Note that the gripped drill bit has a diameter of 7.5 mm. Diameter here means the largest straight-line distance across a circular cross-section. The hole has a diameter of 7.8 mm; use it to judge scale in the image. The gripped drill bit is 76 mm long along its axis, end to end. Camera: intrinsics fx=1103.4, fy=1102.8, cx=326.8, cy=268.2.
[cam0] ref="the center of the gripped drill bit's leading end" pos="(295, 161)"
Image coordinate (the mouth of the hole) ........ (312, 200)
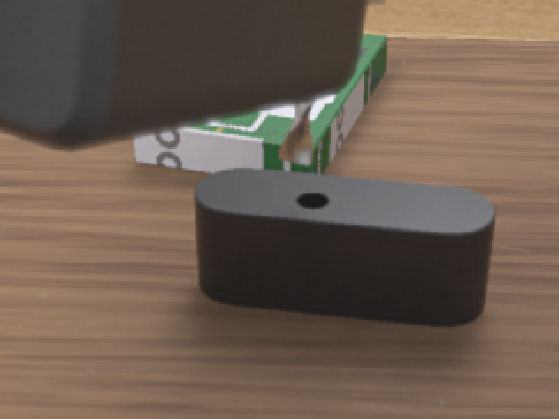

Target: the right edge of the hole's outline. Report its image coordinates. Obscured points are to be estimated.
(329, 200)
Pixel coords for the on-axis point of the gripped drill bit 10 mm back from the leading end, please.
(301, 118)
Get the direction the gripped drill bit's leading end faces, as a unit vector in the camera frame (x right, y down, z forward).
[-0.15, 0.93, 0.34]
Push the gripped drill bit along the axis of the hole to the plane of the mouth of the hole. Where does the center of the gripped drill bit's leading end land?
(295, 201)
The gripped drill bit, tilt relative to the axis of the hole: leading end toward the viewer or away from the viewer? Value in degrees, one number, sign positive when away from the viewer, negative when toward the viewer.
-13
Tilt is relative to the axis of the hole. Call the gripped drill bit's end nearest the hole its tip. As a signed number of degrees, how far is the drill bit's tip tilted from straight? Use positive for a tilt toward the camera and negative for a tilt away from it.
+13°
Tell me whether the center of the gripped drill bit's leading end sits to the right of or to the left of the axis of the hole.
Left
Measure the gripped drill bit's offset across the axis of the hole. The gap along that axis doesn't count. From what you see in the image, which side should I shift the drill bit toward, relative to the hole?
The right
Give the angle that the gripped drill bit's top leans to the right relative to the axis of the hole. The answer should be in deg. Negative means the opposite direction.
8
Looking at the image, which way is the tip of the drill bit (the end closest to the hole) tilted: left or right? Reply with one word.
left
